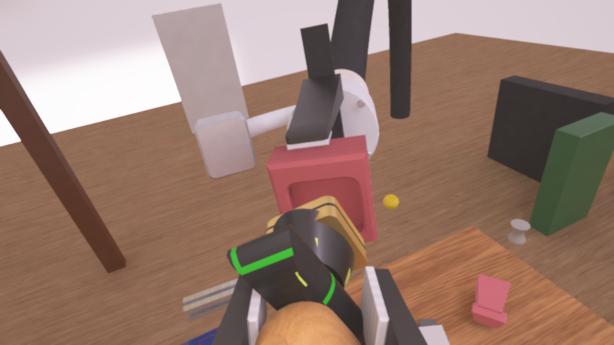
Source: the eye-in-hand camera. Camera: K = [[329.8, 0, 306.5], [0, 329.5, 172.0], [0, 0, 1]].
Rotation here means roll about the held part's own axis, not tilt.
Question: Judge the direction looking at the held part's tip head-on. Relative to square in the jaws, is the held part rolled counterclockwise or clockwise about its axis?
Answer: clockwise
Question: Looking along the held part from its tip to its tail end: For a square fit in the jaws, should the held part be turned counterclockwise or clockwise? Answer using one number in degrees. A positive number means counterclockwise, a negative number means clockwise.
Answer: 32
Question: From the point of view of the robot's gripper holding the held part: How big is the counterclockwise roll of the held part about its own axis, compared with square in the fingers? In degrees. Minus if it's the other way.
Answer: 32
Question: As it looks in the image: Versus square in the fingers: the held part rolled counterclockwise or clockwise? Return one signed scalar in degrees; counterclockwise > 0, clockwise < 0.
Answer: 32
